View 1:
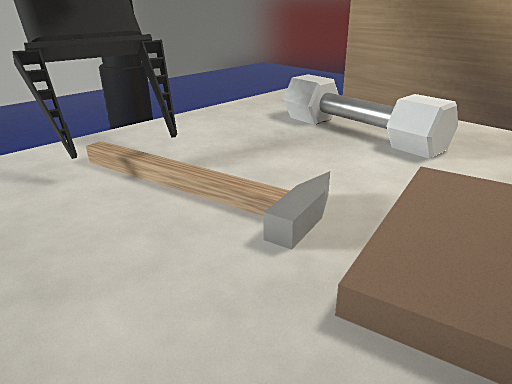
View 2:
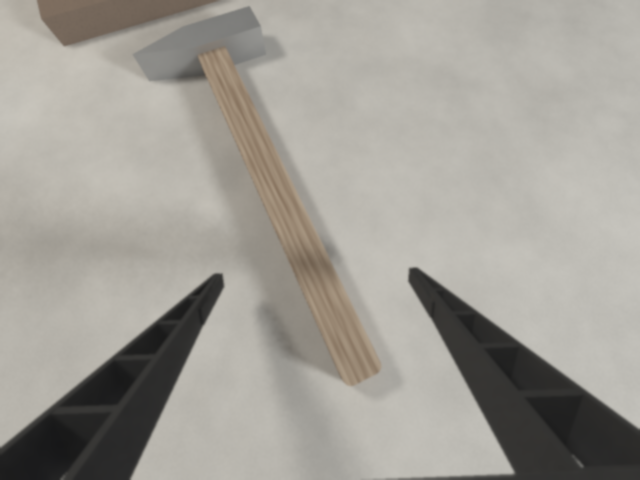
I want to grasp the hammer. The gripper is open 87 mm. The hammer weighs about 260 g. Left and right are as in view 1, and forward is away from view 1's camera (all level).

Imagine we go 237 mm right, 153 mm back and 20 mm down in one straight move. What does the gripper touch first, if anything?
The hammer
